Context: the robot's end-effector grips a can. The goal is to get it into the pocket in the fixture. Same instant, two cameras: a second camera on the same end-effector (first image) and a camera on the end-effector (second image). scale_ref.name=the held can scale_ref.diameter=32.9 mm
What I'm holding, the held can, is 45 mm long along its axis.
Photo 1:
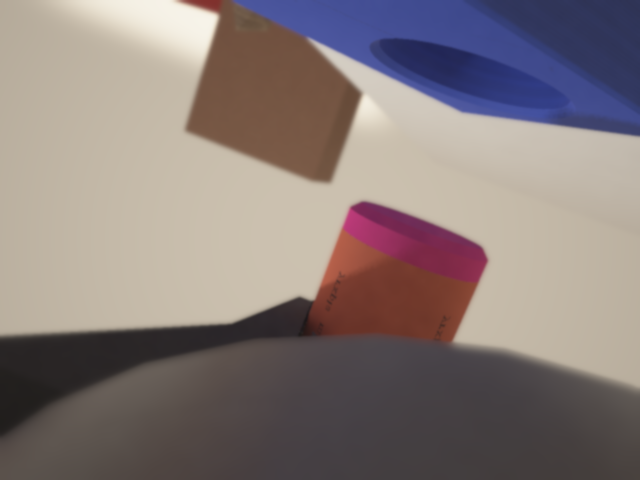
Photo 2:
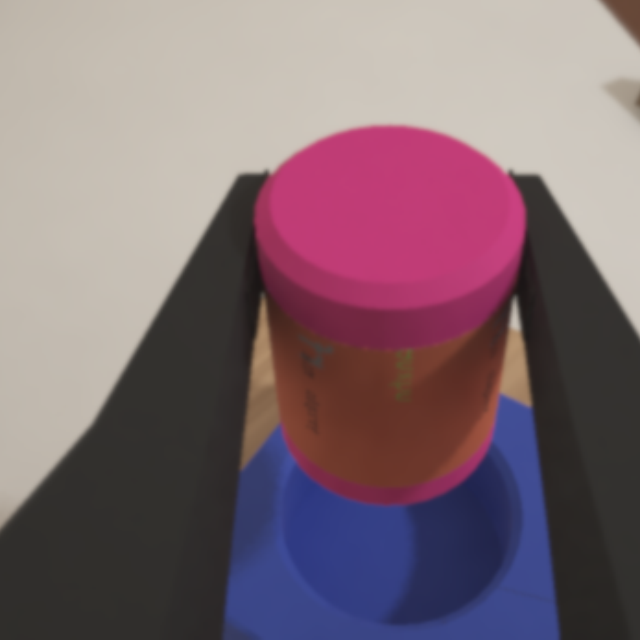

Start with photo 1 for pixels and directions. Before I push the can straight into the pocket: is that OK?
Yes. It's lined up and straight, so push it straight in.
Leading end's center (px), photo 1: (421, 223)
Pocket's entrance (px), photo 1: (466, 82)
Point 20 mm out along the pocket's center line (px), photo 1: (431, 168)
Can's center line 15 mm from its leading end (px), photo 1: (396, 283)
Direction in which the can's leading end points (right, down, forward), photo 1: [0.34, -0.92, -0.19]
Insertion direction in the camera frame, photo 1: [0.34, -0.92, -0.19]
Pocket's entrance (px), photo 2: (396, 502)
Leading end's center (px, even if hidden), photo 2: (386, 414)
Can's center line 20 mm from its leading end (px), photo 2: (387, 330)
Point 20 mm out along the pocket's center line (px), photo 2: (397, 440)
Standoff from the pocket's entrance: 32.4 mm
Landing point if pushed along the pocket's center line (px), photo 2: (385, 519)
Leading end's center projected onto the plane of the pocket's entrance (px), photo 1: (478, 82)
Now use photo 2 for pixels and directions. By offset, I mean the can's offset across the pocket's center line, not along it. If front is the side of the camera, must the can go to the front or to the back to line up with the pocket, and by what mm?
To the back, 3.5 mm.
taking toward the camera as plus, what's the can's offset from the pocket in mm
+3.5 mm
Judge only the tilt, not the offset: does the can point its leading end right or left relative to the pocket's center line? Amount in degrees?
0°
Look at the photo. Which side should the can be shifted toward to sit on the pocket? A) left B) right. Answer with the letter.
B
